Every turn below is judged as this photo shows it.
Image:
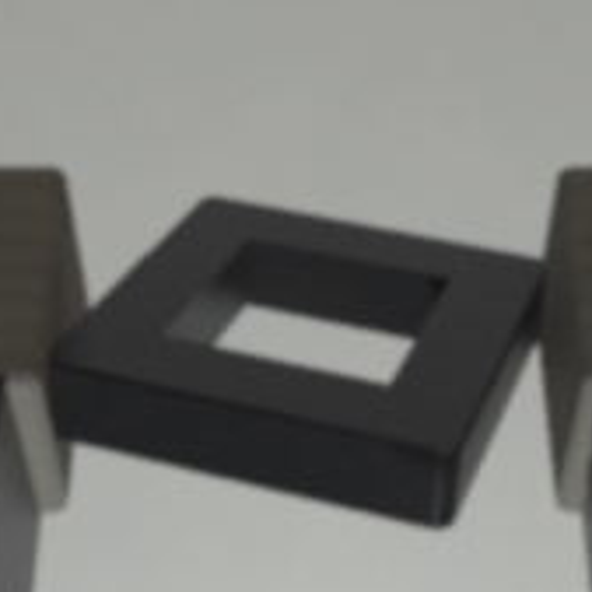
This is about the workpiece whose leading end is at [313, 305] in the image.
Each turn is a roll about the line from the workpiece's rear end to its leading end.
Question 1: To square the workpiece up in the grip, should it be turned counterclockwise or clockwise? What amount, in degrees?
counterclockwise, 19 deg
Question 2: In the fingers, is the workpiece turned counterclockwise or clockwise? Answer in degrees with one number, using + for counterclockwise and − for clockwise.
-19
